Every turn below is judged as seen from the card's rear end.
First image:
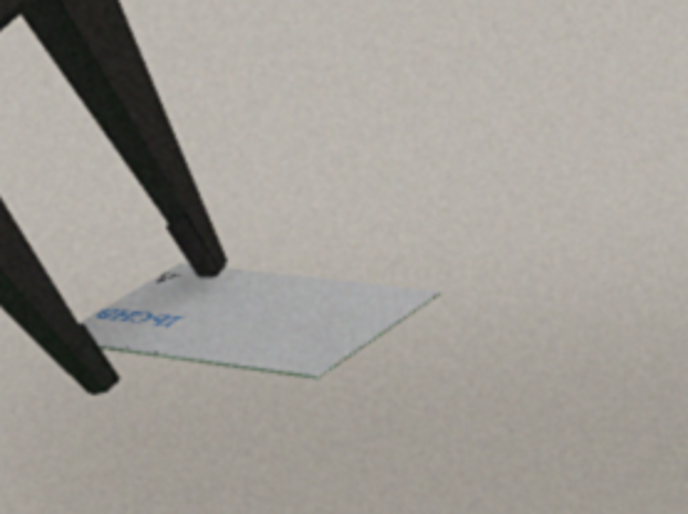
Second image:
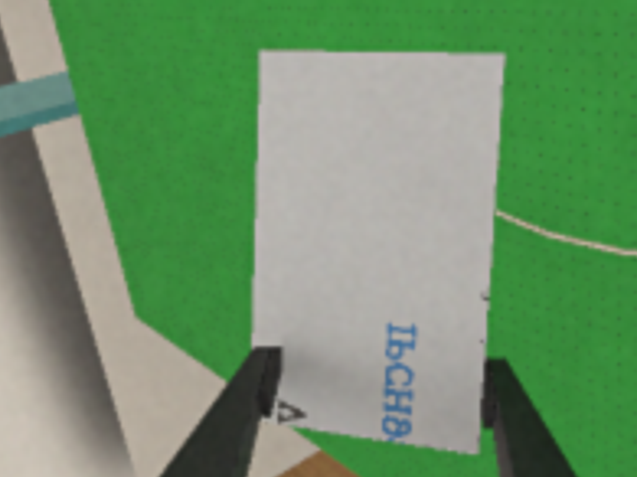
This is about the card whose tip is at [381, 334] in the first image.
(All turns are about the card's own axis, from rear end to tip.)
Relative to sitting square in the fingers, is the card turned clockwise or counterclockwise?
counterclockwise

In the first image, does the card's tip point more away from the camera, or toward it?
toward

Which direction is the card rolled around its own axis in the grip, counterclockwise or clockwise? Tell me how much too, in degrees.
counterclockwise, 14°
